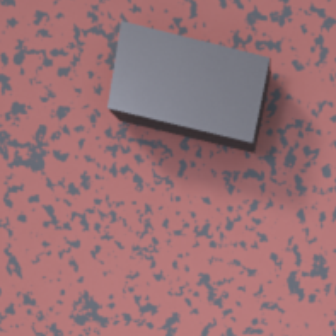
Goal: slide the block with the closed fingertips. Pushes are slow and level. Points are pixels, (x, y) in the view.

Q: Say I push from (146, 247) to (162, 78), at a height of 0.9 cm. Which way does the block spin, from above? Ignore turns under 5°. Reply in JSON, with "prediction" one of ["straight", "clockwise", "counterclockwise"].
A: {"prediction": "clockwise"}
